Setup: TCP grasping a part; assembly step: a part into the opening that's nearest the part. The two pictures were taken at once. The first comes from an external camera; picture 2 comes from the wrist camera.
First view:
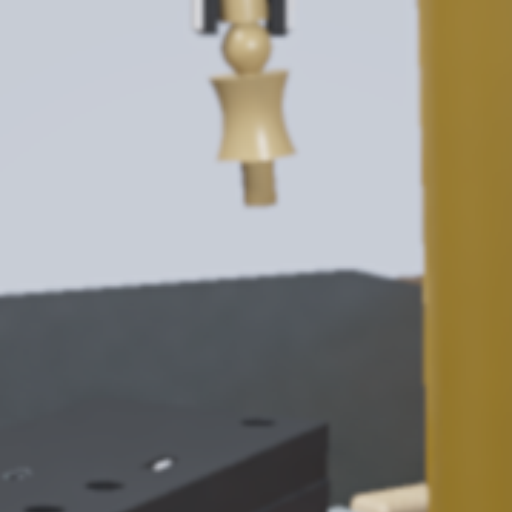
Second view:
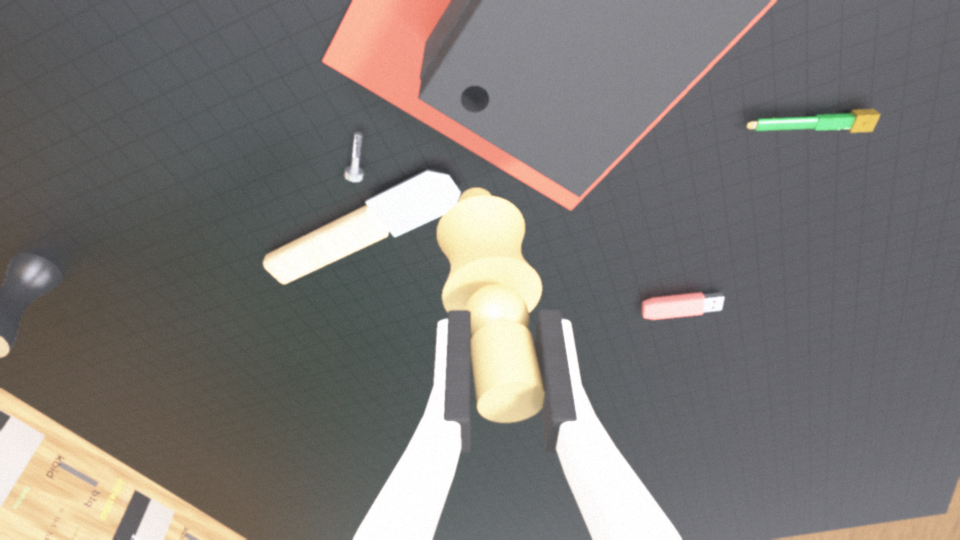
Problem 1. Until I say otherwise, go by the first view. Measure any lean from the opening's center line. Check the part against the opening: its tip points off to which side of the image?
Right
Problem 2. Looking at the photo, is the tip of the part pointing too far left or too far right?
It's pointing too far right.
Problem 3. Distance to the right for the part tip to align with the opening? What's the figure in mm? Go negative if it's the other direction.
0.0
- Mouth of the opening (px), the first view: (258, 422)
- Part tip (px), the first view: (260, 205)
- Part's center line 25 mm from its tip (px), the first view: (253, 118)
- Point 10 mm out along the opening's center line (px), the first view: (258, 389)
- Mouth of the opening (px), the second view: (474, 99)
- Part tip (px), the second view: (475, 201)
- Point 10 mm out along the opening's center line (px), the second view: (474, 112)
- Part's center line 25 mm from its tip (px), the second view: (485, 259)
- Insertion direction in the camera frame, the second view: [0.00, -0.68, 0.73]
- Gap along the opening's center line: 63.7 mm
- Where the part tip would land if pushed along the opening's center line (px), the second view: (474, 99)
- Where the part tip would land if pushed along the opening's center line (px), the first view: (258, 422)
